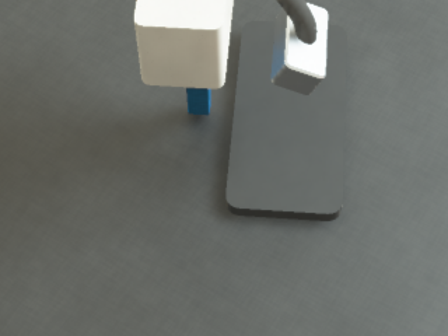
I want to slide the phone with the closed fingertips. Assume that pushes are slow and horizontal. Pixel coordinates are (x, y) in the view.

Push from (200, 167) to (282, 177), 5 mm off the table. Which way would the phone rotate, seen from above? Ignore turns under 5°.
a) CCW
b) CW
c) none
a

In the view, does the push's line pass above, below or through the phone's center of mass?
Below it

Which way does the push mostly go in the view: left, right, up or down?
right
